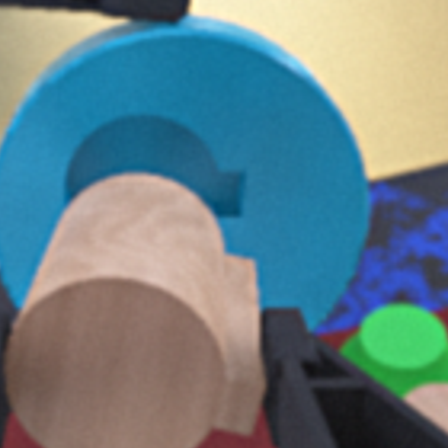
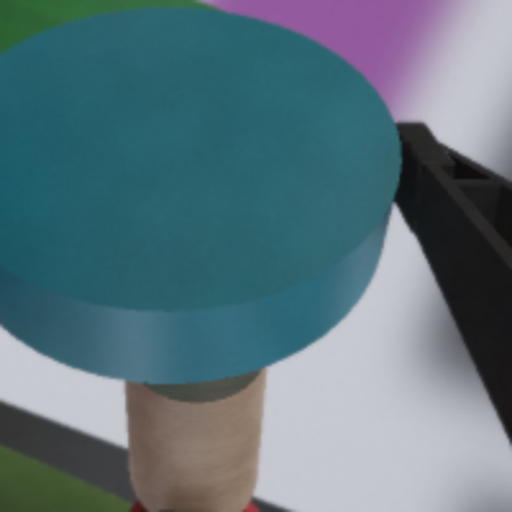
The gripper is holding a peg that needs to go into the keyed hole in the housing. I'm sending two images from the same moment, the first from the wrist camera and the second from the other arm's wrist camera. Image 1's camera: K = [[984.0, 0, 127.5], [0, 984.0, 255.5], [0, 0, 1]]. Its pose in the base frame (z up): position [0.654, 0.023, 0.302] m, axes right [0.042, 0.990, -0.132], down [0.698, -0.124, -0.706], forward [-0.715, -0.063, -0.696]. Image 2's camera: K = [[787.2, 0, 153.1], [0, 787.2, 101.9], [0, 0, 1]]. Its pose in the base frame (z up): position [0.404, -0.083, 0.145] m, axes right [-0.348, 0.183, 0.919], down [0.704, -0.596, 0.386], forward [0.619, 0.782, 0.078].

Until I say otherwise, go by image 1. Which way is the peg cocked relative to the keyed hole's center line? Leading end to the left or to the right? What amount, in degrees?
Right, 5 degrees
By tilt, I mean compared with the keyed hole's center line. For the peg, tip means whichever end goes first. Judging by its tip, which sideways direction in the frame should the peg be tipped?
Left
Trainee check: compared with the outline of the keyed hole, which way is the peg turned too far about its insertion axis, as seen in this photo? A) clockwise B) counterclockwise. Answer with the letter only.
A
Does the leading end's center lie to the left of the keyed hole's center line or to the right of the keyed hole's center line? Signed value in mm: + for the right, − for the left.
-1.2
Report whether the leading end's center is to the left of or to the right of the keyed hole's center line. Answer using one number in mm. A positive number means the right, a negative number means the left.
-1.2
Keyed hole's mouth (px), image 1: (142, 191)
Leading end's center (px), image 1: (138, 256)
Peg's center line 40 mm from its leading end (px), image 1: (116, 367)
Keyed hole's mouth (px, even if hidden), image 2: (204, 229)
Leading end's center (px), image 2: (194, 339)
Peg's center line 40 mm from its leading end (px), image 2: (193, 457)
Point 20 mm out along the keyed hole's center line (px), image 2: (202, 300)
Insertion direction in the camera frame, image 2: [-0.02, -0.79, -0.61]
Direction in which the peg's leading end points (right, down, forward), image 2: [-0.02, -0.84, -0.54]
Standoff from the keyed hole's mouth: 30.8 mm
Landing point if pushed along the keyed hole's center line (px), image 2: (197, 234)
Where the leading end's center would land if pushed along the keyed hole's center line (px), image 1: (136, 197)
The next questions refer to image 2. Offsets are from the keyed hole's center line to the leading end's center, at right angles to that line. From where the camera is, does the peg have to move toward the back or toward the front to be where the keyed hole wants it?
back
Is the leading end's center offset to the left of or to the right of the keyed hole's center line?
Left
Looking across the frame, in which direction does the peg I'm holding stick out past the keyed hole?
To the left.
